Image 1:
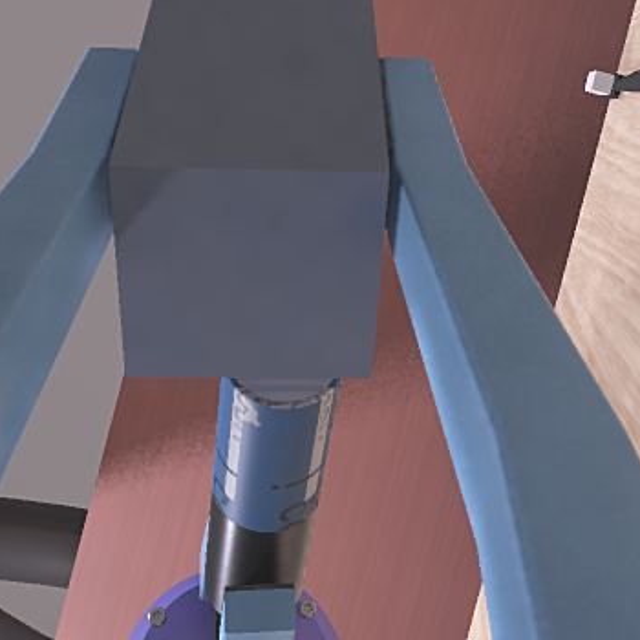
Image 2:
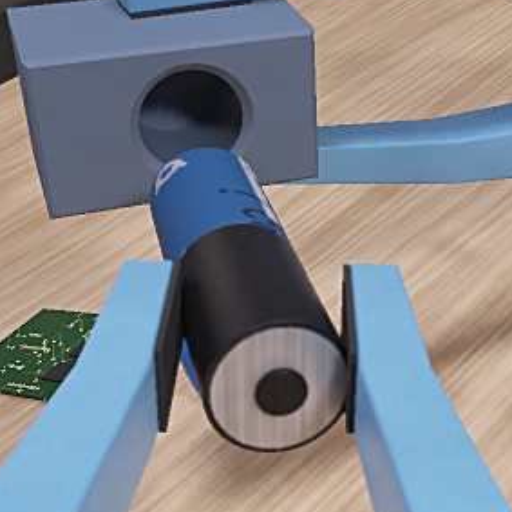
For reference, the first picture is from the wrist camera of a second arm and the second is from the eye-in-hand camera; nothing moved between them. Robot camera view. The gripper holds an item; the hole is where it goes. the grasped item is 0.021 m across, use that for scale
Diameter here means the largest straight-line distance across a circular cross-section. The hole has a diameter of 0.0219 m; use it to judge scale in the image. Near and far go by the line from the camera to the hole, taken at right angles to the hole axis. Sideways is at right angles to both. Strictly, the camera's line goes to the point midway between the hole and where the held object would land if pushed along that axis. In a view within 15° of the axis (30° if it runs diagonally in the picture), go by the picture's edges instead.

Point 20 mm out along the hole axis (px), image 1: [256, 348]
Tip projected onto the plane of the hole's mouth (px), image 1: [287, 242]
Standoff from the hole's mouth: 25.9 mm
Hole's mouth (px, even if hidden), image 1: [257, 257]
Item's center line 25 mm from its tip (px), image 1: [271, 446]
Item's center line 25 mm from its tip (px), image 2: [227, 254]
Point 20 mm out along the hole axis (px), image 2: [215, 162]
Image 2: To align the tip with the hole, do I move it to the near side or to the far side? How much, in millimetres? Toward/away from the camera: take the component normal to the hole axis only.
2.9 mm to the near side
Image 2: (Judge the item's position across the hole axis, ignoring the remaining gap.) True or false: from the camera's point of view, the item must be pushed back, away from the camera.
False
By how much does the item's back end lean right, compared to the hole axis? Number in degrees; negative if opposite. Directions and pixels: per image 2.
-2
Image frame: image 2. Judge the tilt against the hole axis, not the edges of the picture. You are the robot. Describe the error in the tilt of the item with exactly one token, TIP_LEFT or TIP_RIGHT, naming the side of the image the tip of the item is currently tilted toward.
TIP_RIGHT
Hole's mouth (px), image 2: [193, 124]
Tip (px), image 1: [283, 358]
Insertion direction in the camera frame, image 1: [0.08, -0.84, -0.54]
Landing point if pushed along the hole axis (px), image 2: [177, 147]
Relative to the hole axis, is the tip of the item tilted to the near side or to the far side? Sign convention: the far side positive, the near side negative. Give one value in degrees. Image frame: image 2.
5
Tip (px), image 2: [205, 199]
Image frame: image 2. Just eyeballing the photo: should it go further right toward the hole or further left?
It should go further right.
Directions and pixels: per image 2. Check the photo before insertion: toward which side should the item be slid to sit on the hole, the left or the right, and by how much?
The right, 5.1 mm
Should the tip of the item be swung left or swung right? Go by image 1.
It should be swung left.
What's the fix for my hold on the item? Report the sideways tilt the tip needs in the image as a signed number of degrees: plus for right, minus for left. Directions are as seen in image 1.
-4°
